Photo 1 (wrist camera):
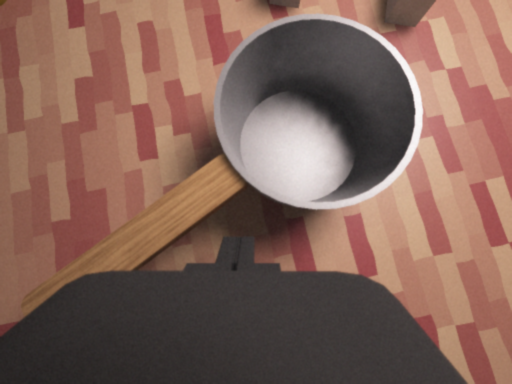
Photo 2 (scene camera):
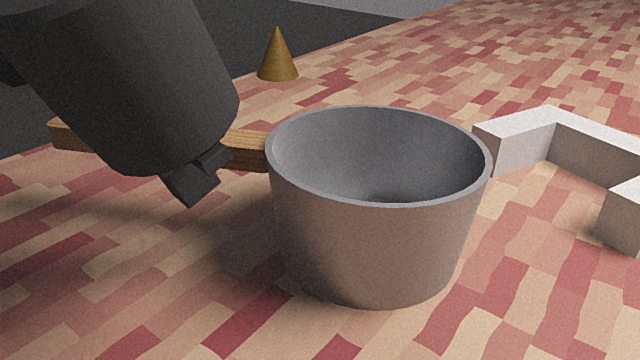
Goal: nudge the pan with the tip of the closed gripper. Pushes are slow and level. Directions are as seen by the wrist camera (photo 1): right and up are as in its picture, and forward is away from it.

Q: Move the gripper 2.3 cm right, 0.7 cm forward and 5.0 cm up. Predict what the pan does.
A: It slides along with almost no turn.

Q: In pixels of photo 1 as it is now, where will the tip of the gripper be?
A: (279, 165)

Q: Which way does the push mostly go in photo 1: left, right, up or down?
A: up

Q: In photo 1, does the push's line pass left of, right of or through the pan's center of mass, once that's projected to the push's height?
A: Through it

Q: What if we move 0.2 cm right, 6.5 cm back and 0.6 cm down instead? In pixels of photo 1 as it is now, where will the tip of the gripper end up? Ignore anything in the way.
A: (229, 331)

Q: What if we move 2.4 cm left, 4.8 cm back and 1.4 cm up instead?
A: (163, 248)
